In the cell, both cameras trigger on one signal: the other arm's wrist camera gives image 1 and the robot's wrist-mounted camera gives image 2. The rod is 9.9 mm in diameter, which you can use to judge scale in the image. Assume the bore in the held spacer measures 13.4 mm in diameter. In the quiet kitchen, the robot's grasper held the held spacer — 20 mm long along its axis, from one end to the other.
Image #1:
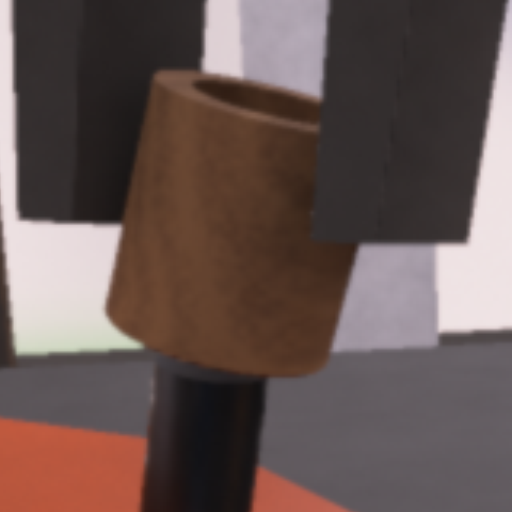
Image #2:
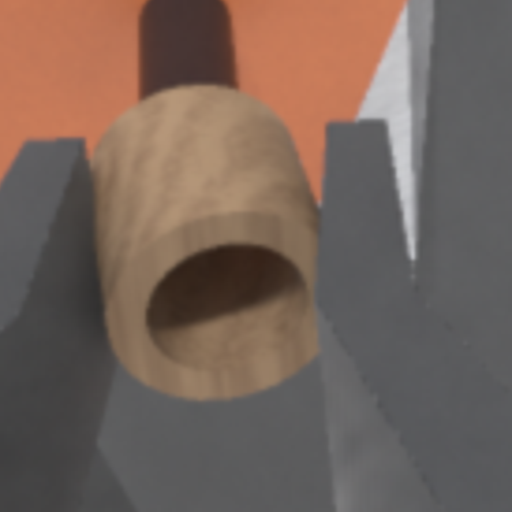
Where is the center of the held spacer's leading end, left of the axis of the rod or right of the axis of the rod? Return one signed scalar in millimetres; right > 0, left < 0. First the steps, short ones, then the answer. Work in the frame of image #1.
Leading end at (215, 336), rod at (212, 365)
Gap along the axis ≈ 2.5 mm
Pushed straight on, it lands at (212, 365)
Its miss has a component of 0.2 px left
Scale that way ≈ 11.7 px/mm
Offset = 0.2 / 11.7 = 0.0 mm
=> 0.0

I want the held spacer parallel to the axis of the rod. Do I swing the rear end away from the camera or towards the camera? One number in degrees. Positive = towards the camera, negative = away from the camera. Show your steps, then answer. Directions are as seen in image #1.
If it were straight, the held spacer would be seen about 75° from end-on
It's seen about 74° from end-on
Its rear end leans 75 - 74 = 1° towards the camera, so its leading end points away from the camera
=> -1

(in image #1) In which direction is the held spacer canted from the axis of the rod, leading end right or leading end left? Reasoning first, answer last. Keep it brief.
Leading end at (215, 336)
10 mm back along its center line: (243, 222)
If it were straight, that would be at (229, 219)
The difference has a component of 14.1 px right
At about 12.1 px/mm, that's 14.1 / 12.1 = 1.2 mm
Its rear end leans asin(1.2 / 10) = 7° that way, so its leading end points left
=> left
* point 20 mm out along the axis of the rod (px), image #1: (240, 127)
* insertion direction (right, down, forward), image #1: [-0.10, 0.91, 0.40]
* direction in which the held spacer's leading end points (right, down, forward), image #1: [-0.22, 0.88, 0.41]
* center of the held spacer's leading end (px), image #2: (193, 173)
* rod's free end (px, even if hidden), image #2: (192, 157)
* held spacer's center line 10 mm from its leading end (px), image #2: (209, 237)
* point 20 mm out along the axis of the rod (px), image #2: (200, 300)
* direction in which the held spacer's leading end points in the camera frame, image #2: [-0.26, -0.49, 0.83]
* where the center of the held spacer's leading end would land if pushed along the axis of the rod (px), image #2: (192, 157)
